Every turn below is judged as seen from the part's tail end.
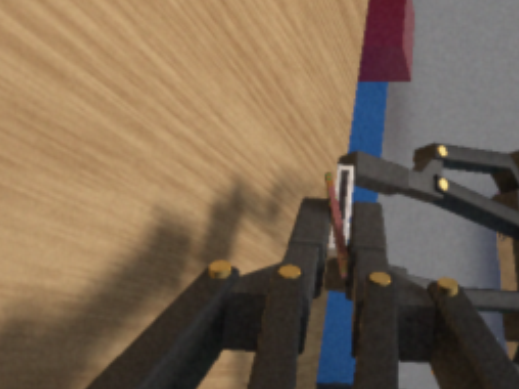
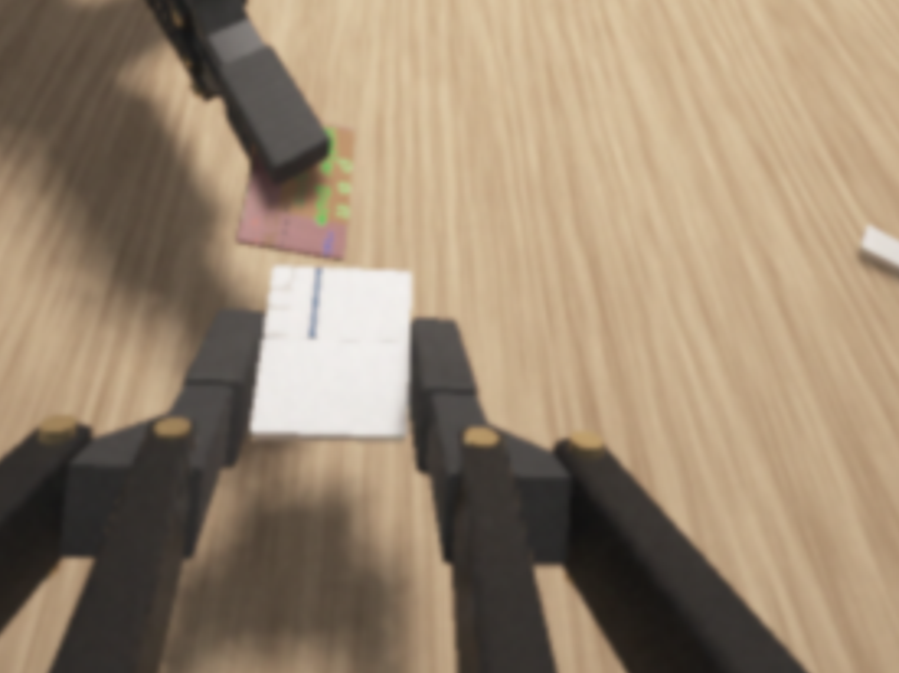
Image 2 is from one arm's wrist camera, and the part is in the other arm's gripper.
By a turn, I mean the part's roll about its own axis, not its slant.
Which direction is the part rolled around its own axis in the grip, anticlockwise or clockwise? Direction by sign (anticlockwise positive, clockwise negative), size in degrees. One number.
19
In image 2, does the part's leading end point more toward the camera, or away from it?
toward
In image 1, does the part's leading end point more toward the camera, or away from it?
away
